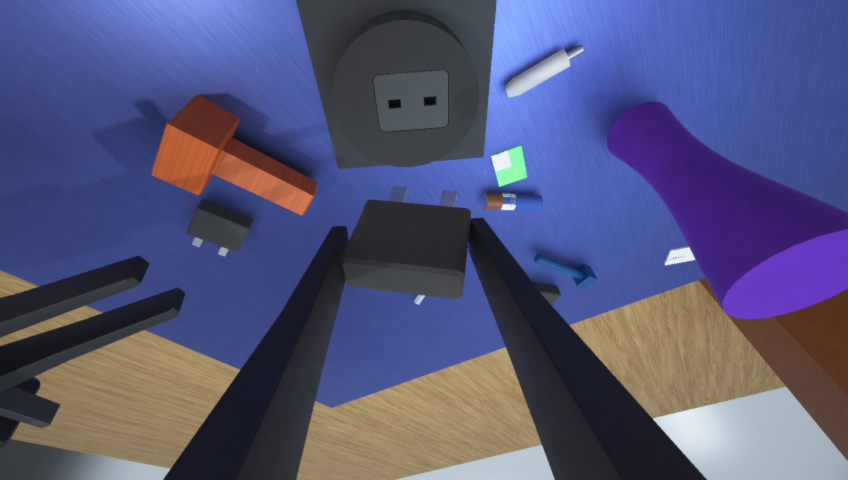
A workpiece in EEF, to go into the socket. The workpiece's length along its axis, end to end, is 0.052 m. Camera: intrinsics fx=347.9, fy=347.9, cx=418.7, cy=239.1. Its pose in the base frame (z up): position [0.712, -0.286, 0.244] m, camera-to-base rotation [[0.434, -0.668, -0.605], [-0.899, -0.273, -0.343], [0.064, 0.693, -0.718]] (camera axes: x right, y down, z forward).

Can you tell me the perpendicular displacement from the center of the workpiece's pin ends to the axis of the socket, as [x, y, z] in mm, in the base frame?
[2.5, 2.4, 0.0]

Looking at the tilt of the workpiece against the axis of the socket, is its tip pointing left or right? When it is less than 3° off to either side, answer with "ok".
right

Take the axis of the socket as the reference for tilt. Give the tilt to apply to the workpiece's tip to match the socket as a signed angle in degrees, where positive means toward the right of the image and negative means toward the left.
-13°

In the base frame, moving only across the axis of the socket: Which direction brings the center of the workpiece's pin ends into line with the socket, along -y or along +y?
+y

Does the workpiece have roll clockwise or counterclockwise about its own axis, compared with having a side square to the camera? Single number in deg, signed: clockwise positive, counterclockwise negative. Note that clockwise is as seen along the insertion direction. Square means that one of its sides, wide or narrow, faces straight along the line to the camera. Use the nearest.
-13

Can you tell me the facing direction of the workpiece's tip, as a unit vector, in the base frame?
[0.11, -0.21, -0.97]

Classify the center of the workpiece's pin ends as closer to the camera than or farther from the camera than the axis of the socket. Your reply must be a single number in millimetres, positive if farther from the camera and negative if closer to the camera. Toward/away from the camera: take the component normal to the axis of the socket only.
3.4

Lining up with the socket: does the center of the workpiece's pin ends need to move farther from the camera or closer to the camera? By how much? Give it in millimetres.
3.4 mm closer
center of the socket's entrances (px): x=412, y=102
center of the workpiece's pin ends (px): x=424, y=191
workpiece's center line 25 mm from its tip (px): x=414, y=229
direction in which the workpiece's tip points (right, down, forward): [0.17, -0.69, 0.70]
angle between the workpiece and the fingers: 24°
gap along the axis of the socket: 88.3 mm
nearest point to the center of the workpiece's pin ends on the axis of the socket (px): x=422, y=185
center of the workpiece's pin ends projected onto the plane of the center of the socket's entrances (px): x=414, y=107
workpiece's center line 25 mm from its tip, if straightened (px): x=429, y=229
